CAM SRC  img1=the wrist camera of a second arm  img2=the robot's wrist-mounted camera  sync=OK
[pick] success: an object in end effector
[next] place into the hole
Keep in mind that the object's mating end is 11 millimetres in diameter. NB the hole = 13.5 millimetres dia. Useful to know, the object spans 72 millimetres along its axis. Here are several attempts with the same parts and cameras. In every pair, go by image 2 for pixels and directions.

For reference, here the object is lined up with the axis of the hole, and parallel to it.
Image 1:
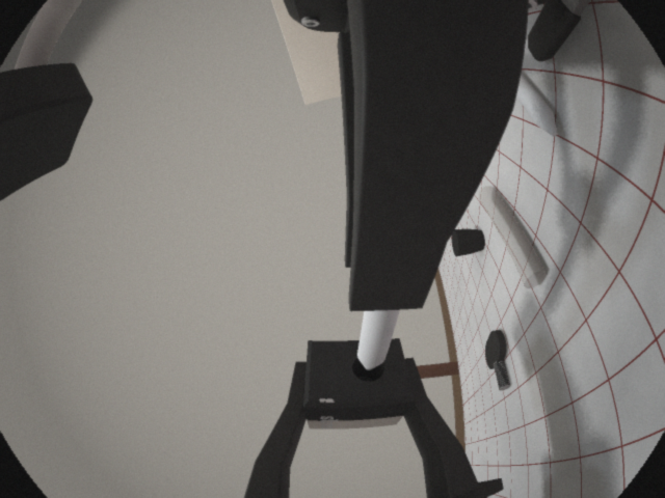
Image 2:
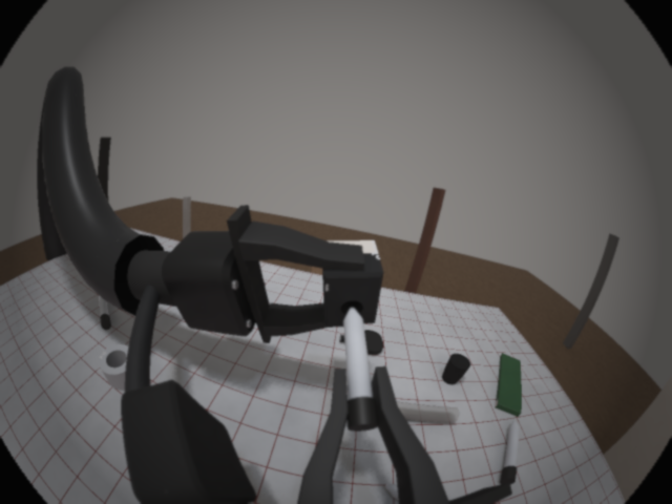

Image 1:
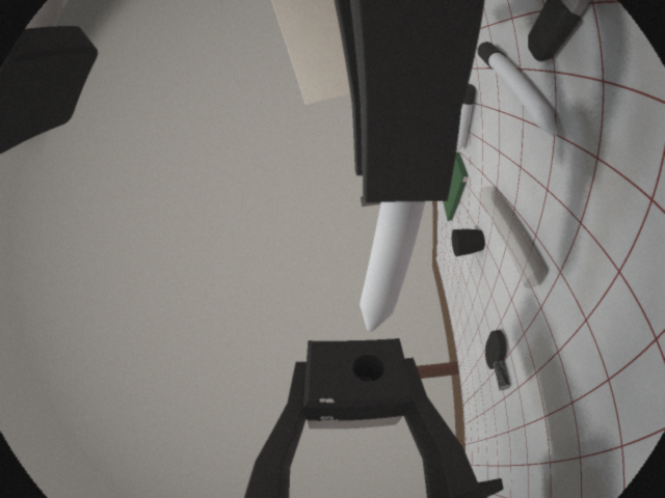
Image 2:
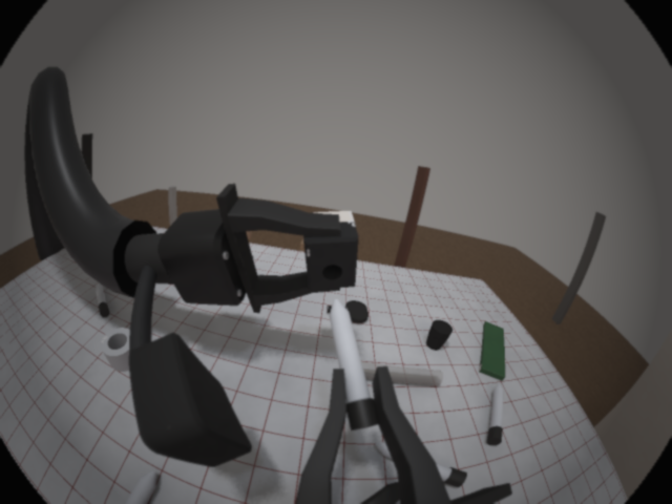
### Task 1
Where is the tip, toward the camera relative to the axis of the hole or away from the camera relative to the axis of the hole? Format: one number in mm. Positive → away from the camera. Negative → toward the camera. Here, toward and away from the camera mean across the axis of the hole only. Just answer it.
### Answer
-3
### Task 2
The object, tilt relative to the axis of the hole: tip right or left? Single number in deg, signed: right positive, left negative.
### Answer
-4.8
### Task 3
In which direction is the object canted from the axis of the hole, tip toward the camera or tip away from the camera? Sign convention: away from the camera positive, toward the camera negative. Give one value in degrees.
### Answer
-6.6
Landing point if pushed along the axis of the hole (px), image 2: (332,269)

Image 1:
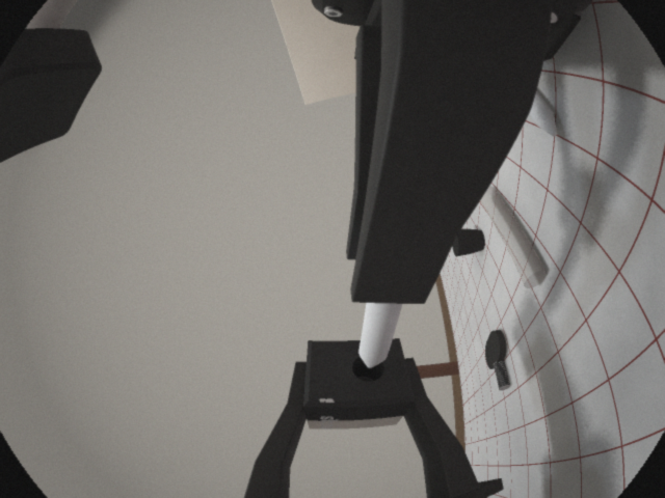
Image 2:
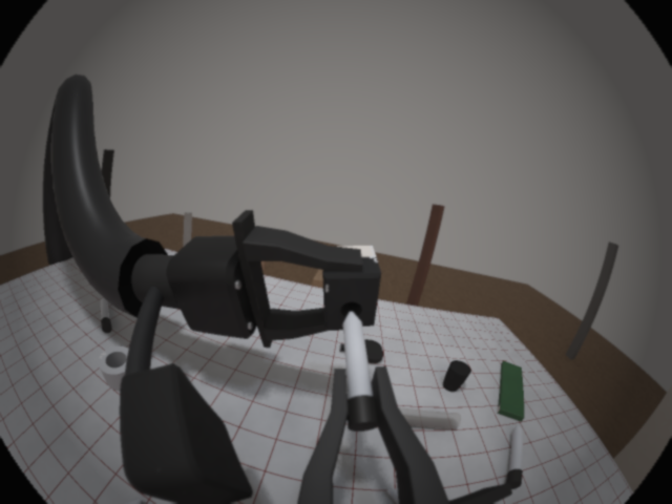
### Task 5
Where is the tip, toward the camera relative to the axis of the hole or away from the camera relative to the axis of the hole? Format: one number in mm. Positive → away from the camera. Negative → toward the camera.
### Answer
0
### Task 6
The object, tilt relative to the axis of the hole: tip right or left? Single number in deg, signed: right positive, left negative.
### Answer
-0.4
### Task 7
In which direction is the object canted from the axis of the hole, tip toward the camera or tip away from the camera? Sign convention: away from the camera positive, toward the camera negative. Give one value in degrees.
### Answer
0.0
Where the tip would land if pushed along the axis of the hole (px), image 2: (350,310)
